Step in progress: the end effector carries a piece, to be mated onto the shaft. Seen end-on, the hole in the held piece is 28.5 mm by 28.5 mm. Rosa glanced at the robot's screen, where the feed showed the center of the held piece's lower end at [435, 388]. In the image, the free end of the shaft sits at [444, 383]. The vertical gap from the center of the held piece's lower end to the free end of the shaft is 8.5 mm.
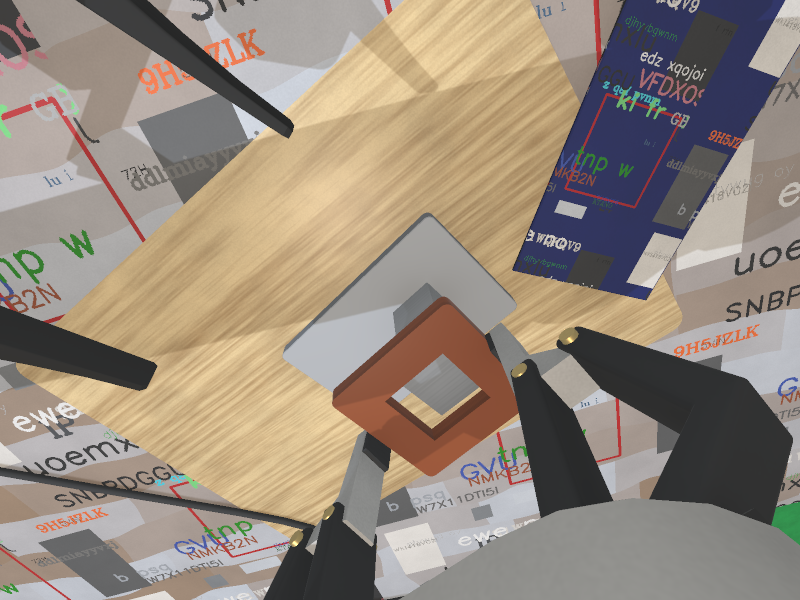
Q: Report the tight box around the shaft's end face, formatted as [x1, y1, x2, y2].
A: [401, 348, 486, 415]

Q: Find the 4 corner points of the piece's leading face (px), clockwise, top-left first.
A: [329, 392], [443, 293], [535, 385], [428, 465]

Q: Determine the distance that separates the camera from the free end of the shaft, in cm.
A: 17.4 cm

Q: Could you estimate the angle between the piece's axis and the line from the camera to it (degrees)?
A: 38

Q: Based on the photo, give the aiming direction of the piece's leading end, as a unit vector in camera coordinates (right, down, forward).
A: [-0.10, -0.42, 0.90]

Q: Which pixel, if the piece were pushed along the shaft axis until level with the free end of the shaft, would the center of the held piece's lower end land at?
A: [432, 374]

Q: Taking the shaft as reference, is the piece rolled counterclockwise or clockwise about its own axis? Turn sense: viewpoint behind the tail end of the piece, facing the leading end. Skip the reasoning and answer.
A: clockwise

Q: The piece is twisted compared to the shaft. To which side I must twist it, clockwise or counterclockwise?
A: Counterclockwise

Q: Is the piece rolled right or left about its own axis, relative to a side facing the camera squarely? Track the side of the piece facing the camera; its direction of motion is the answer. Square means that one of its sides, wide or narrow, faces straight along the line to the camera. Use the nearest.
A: left

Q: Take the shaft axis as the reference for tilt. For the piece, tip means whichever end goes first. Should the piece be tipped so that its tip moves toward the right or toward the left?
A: Its tip should move toward the right.

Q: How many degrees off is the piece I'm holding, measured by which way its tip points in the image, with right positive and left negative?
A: -2°

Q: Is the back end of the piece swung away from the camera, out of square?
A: No

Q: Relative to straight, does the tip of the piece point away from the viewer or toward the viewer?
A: away

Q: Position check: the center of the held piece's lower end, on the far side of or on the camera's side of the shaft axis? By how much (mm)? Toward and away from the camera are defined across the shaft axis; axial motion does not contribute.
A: 5.9 mm to the camera's side
